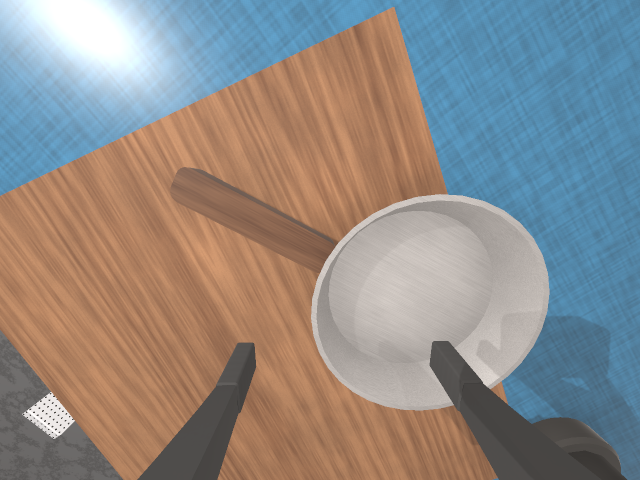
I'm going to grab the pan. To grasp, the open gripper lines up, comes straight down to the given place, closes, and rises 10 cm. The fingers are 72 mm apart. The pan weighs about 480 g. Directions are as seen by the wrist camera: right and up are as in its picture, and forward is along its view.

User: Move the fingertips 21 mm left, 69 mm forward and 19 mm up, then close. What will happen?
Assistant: It swings in the fingers, since they grip too far from its center of mass.

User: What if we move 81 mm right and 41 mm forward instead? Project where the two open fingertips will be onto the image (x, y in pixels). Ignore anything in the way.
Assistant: (412, 320) and (534, 319)

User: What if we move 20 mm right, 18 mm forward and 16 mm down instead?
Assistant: (306, 369) and (452, 367)

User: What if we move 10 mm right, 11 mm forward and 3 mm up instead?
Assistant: (283, 337) and (439, 336)

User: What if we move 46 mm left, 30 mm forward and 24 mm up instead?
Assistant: (185, 282) and (318, 281)

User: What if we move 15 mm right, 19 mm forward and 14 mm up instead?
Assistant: (296, 307) and (442, 306)

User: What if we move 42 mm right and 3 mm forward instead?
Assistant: (355, 351) and (525, 350)

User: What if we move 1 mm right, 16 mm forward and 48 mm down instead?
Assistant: (265, 438) and (416, 436)
